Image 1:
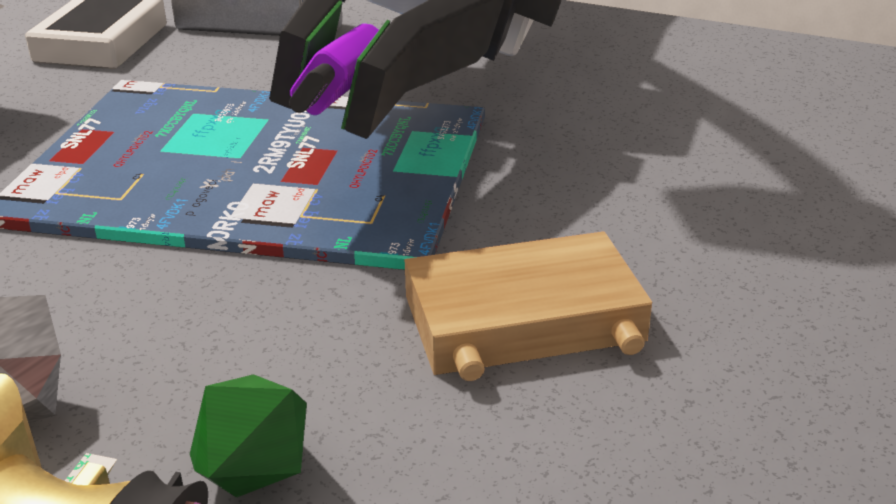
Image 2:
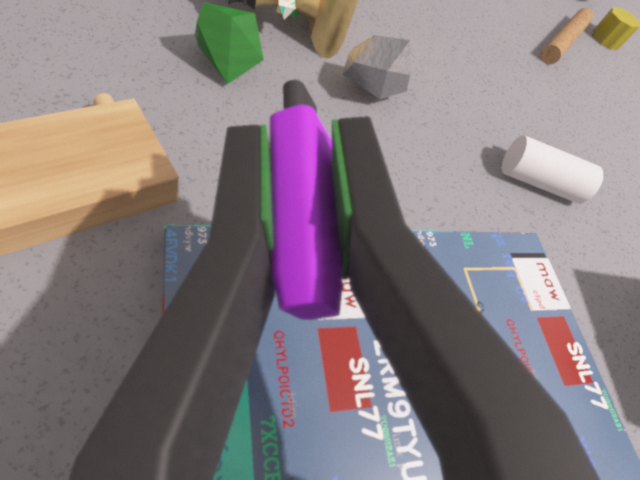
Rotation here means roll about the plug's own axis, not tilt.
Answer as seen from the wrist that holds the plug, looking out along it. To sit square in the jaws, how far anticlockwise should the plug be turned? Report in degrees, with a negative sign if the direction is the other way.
-19

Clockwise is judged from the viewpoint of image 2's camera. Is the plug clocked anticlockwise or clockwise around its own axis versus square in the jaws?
Anticlockwise

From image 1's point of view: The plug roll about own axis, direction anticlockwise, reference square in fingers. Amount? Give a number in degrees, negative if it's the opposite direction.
-19
